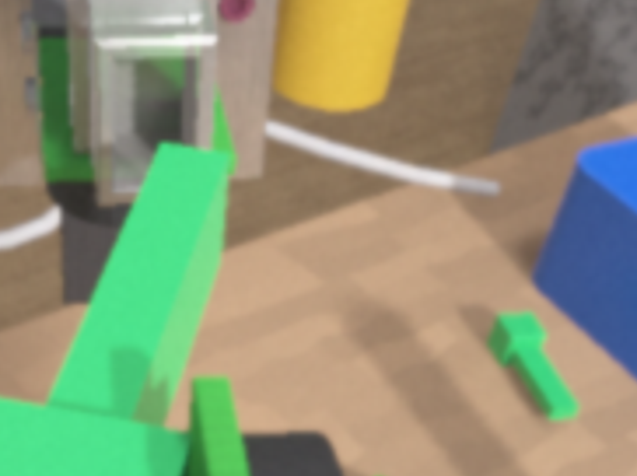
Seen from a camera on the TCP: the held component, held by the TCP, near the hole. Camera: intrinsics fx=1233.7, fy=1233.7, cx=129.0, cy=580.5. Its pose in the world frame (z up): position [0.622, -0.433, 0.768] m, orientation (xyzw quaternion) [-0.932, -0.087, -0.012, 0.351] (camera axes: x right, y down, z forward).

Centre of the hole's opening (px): (155, 126)
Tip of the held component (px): (191, 204)
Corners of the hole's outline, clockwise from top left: (114, 60), (198, 58), (192, 187), (115, 190)
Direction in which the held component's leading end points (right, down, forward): [0.24, -0.73, 0.64]
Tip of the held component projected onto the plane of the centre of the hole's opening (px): (181, 152)
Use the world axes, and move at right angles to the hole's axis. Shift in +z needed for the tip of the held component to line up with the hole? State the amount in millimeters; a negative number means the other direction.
+2.1
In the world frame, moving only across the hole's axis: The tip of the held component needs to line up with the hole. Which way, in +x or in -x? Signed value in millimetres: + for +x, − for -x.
-2.3
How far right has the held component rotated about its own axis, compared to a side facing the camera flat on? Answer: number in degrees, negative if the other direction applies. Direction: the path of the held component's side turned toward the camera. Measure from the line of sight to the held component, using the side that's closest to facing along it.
-16
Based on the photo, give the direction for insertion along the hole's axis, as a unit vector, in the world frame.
[-0.22, 0.97, -0.06]
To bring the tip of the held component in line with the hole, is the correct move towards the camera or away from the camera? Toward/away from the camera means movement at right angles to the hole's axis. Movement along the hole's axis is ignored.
Towards
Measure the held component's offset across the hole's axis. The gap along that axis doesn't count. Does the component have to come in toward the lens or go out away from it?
in
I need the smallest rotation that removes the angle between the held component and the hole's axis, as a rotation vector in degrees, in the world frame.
[-4, 0, 18]
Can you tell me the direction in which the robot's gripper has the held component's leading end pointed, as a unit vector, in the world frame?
[0.09, 1.00, 0.02]
